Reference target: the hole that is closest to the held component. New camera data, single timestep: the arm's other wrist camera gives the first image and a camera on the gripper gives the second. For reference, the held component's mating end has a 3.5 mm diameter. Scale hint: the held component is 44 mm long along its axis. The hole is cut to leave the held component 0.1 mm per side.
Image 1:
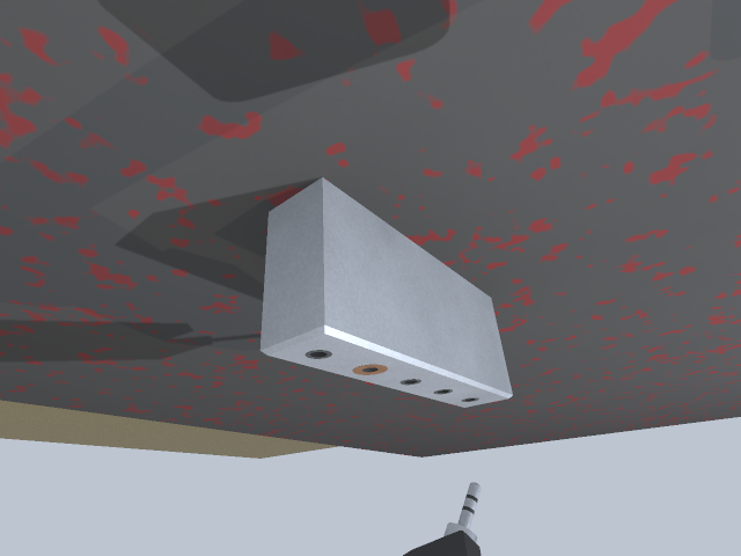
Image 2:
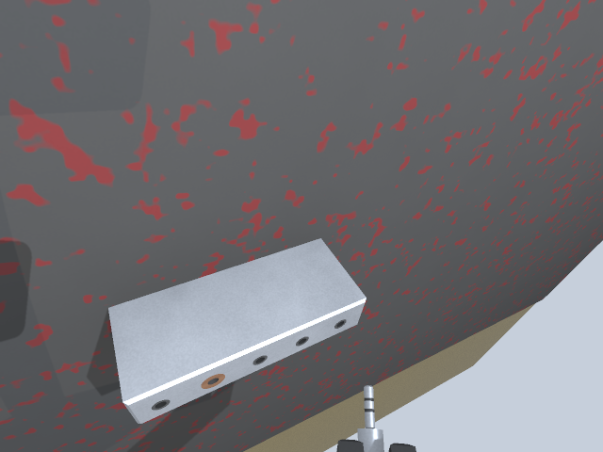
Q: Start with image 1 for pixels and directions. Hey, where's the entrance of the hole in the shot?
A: (470, 399)
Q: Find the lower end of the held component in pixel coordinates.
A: (476, 484)
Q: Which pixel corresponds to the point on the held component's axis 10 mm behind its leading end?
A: (466, 517)
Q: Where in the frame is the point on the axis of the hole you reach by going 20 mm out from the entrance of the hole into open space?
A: (481, 463)
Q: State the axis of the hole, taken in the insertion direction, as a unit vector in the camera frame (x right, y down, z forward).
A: [-0.06, -0.87, 0.48]
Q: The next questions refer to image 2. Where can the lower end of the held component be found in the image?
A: (368, 385)
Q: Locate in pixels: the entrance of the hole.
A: (340, 324)
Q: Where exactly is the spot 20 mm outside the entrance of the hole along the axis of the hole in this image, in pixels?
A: (368, 366)
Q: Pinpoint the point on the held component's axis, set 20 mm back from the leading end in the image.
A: (371, 449)
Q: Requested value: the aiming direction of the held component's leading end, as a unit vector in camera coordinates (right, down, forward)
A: [0.06, -0.83, 0.55]
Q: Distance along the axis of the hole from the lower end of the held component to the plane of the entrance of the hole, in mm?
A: 25.8 mm
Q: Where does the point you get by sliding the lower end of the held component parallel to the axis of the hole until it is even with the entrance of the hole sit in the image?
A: (332, 329)
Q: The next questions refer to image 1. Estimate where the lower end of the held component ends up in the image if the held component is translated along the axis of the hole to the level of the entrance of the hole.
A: (461, 398)
